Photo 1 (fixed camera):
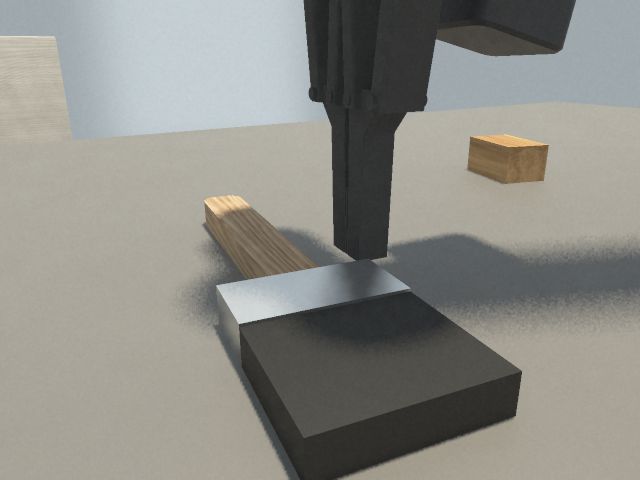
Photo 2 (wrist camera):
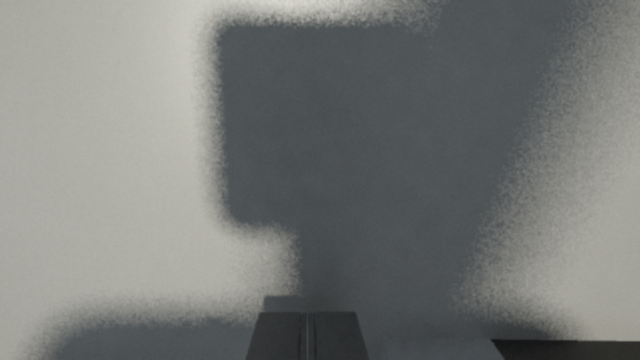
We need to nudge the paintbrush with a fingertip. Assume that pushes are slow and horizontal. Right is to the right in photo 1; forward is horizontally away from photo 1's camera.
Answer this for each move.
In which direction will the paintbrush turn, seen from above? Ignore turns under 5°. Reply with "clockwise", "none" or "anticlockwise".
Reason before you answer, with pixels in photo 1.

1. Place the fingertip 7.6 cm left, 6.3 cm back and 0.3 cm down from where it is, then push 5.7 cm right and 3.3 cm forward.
Center of mass: (299, 293)
Path: (86, 351) to (304, 295)
The line of the push goes through the center of mass.
That leaves almost no lever to turn it.
Answer: none
